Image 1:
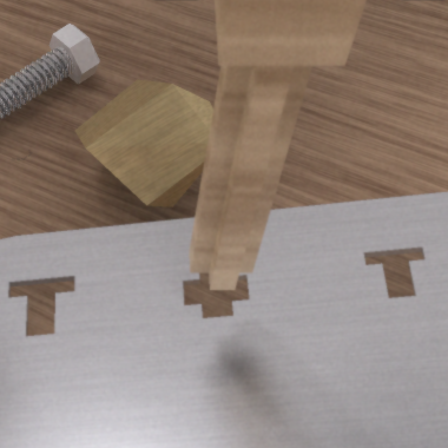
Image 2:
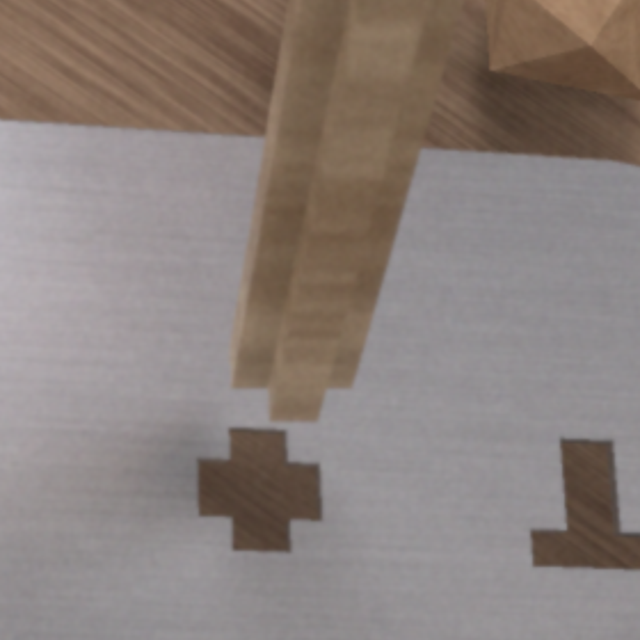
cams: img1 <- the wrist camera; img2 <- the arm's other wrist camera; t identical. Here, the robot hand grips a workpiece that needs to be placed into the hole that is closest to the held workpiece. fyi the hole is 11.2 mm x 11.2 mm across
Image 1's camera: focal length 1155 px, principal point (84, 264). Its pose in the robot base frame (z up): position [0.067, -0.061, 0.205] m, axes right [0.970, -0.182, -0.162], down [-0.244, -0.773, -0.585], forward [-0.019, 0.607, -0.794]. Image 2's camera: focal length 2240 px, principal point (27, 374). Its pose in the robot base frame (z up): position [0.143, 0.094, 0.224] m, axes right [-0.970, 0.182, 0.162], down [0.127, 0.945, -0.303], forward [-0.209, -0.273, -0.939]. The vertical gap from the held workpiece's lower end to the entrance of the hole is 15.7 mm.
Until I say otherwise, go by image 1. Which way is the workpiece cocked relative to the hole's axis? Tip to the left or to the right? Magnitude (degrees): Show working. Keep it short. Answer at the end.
Tip at (220, 263)
50 mm back along its center line: (263, 74)
If it were straight, that would be at (192, 29)
The difference has a component of 63.8 px to the right
At about 8.22 px/mm, that's 63.8 / 8.22 = 7.8 mm
Its tail end leans asin(7.8 / 50) = 9° that way, so its tip points to the left
Answer: Left, 9°
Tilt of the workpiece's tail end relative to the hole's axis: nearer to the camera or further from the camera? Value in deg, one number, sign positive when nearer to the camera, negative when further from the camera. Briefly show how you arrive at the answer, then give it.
Tip at (220, 263)
50 mm back along its center line: (263, 74)
If it were straight, that would be at (192, 29)
The difference has a component of 47.3 px nearer to the camera
At about 5.7 px/mm, that's 47.3 / 5.7 = 8.3 mm
Its tail end leans asin(8.3 / 50) = 10° that way, so its tip points further from the camera
Answer: +10
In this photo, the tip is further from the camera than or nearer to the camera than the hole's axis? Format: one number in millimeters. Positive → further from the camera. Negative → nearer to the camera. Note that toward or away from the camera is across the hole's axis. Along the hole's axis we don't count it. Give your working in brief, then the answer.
Image 1: tip at (220, 263), hole at (215, 290)
Image 2: tip at (289, 370), hole at (259, 489)
Let g be the gap along the axis, d the offset away from image 1's camera, and s the offset to the right in image 1
s ≈ 1.3 mm
In image 1 it looks 4.1 mm out along the axis: 0.57 g + 0.82 d = 4.1
In image 2 it looks 8.6 mm out along the axis: 0.36 g - 0.64 d - 0.68 s = 8.6
Solving: g = 15.8 mm, d = -6.0 mm
Answer: -6.0
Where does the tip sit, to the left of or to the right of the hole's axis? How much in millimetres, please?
Right, 1.3 mm
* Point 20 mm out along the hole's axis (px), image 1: (206, 218)
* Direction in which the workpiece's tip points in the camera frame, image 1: [0.00, 0.46, 0.89]
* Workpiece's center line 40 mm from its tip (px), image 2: (352, 94)
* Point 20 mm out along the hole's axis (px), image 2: (325, 425)
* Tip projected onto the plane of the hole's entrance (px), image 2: (241, 424)
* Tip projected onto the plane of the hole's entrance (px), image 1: (226, 317)
